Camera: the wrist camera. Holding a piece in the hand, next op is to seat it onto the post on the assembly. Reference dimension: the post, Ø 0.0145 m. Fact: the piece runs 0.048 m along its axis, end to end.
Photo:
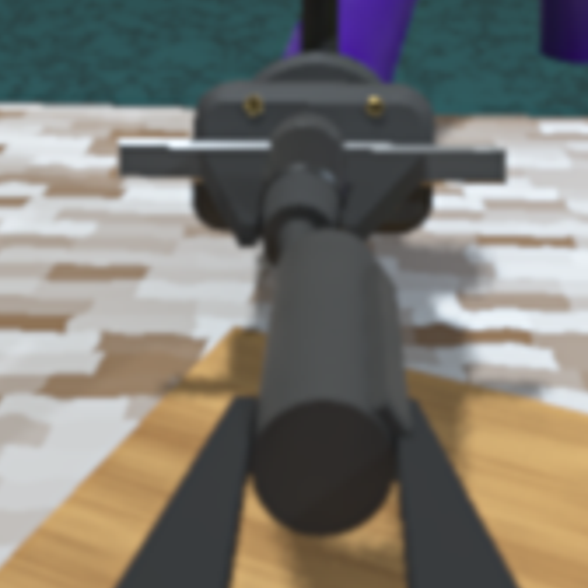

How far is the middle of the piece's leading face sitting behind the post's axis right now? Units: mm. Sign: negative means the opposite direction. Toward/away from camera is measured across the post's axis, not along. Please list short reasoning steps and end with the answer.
Leading end at (328, 280), post at (296, 263)
Gap along the axis ≈ 0.9 mm
Pushed straight on, it lands at (328, 277)
Its miss has a component of 12.3 px away from the viewer
Scale that way ≈ 5.82 px/mm
Offset = 12.3 / 5.82 = 2.1 mm
So: +2.1
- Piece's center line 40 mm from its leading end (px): (324, 427)
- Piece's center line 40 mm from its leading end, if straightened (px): (324, 427)
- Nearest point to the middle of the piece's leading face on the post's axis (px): (296, 266)
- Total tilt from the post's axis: 0°
